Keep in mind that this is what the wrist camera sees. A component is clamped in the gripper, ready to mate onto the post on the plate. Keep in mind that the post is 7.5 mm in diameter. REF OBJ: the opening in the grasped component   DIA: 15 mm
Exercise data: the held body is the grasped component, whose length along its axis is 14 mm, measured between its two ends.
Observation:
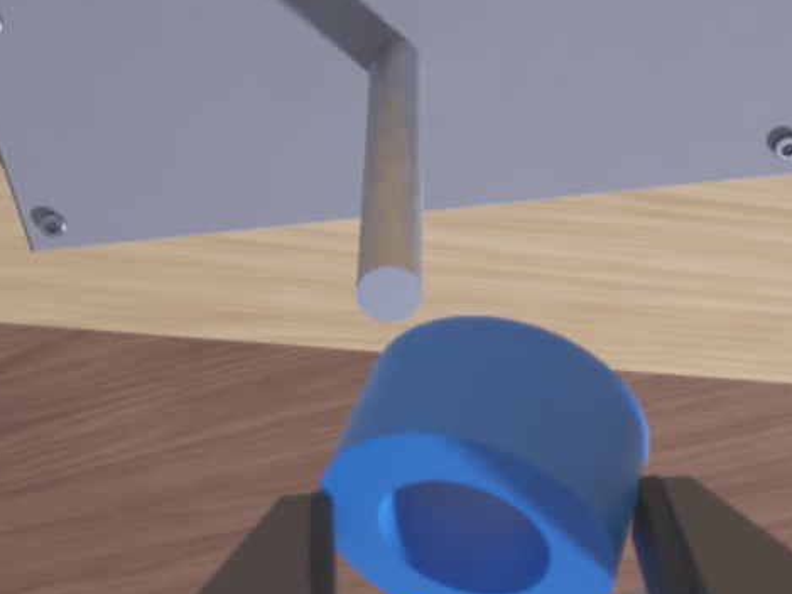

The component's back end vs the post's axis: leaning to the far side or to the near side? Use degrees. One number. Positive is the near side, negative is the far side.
-8
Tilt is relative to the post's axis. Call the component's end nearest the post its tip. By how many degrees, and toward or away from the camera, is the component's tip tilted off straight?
8 degrees, toward the camera.
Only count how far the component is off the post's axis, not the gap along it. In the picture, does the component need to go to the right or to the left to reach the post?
It needs to go to the left.
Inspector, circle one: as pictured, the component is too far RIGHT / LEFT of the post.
Right
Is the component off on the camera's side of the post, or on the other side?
the camera's side
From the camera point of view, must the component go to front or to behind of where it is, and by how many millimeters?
To behind, 5.7 mm
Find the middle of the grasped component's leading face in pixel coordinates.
(505, 419)
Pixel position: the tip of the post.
(389, 295)
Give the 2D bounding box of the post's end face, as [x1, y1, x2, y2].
[355, 266, 423, 322]
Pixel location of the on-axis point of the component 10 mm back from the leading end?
(476, 502)
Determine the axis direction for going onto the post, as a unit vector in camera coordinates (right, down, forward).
[0.05, -0.62, 0.78]
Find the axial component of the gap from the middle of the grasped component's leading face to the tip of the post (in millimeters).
28.7 mm
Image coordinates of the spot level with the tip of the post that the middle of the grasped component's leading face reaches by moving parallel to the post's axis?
(491, 248)
